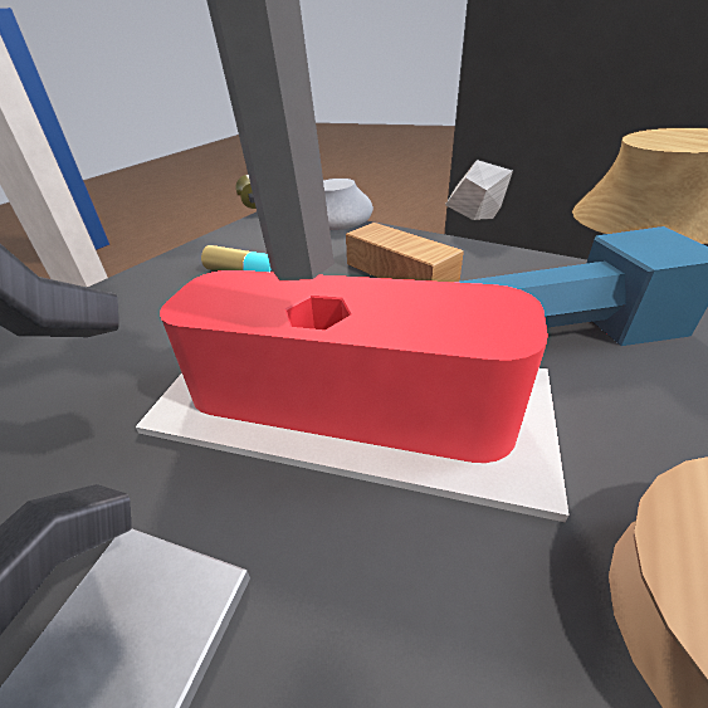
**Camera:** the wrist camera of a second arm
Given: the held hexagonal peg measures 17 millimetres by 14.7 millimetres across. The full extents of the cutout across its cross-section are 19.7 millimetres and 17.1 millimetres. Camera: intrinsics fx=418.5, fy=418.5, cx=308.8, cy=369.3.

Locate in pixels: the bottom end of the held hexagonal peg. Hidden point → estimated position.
(301, 266)

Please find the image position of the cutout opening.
(317, 311)

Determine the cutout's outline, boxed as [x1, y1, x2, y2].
[286, 296, 348, 328]

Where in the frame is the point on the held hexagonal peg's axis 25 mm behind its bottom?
(282, 162)

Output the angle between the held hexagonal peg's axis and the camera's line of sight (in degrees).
64

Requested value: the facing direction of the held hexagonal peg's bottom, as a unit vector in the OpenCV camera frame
[0.16, 0.76, 0.64]

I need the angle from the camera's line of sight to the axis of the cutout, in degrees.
59

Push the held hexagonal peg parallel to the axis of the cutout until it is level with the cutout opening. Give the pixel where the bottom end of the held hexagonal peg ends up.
(308, 322)

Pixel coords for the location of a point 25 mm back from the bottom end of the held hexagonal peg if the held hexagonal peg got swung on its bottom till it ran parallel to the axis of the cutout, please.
(288, 160)

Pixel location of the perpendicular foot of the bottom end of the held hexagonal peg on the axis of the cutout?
(311, 255)

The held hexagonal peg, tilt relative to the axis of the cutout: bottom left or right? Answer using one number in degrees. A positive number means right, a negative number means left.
+3

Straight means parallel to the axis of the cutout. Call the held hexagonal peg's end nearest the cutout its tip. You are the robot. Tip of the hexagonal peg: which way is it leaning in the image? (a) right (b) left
a

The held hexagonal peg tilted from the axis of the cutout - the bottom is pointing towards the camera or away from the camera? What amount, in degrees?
1° away

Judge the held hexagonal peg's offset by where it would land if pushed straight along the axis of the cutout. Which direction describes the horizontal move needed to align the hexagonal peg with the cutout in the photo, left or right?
Right

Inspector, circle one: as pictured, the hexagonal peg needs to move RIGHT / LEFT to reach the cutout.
Right

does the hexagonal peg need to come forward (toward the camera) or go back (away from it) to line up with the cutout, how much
back, 5.6 mm

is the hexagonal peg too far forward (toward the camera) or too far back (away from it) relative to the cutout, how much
too far forward, 5.6 mm

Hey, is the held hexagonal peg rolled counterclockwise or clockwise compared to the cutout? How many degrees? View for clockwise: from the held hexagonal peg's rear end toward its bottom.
8° counterclockwise
